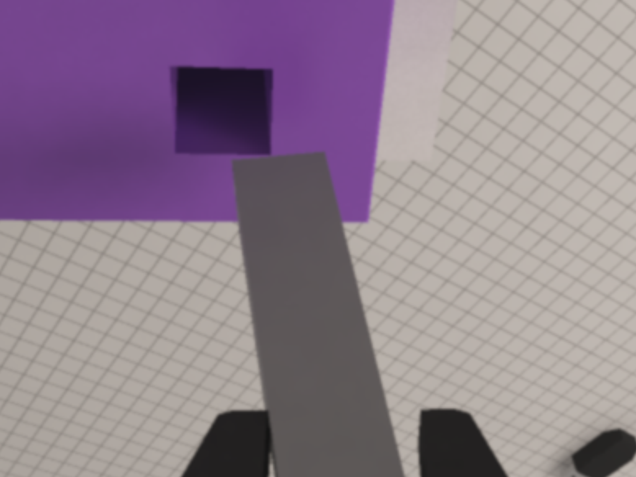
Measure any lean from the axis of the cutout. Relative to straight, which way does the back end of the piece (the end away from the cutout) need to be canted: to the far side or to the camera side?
Camera side
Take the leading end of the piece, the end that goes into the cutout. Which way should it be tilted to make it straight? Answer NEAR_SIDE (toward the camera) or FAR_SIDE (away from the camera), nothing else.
FAR_SIDE
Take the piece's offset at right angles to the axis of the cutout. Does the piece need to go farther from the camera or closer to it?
Closer to the camera, by 3.5 mm.
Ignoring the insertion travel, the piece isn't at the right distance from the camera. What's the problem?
It's too far from the camera.
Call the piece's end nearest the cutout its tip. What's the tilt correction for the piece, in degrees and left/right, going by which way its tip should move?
4° right
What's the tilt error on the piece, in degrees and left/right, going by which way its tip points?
4° left
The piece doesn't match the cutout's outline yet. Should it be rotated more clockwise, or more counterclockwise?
It should be rotated more clockwise.
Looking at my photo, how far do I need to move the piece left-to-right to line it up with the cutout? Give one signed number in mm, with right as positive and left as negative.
-6.9 mm
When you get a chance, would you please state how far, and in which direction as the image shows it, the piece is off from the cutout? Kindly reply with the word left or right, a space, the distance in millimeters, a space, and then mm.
right 6.9 mm
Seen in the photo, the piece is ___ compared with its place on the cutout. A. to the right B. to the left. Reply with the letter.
A
